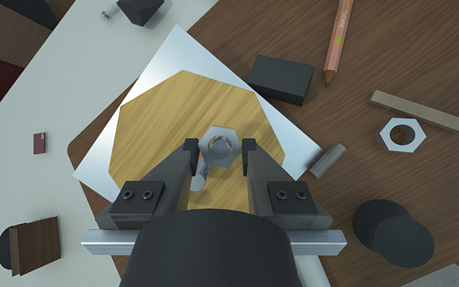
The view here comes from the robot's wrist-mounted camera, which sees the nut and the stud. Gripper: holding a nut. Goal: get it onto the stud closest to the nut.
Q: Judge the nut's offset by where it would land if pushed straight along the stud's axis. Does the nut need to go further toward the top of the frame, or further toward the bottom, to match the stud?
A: Further toward the bottom
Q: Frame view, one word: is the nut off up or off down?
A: up
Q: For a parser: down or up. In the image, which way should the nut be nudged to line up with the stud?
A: down
